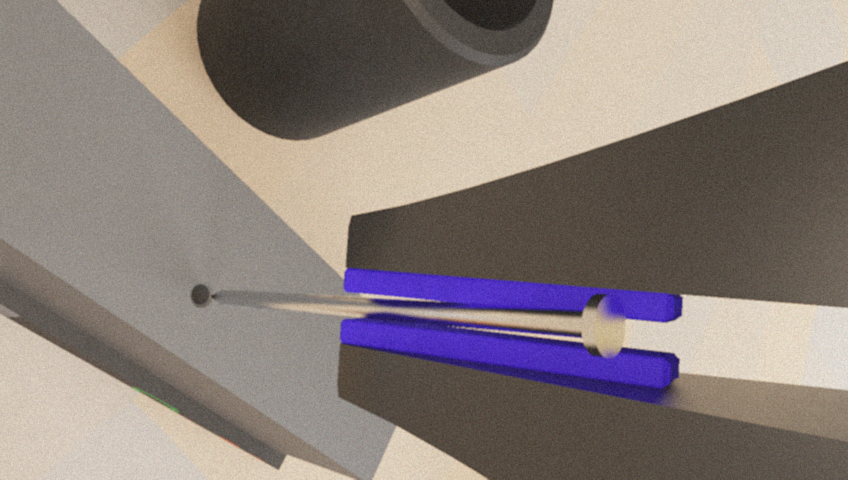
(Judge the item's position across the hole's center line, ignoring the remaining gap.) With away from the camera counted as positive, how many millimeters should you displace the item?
-1 mm

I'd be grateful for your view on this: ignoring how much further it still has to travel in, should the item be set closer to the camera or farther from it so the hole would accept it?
closer

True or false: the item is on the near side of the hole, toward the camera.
False

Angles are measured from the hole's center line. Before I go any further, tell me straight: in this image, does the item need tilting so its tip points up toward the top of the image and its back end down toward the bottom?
Yes

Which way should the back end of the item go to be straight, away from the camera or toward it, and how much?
Away from the camera, 4 degrees.
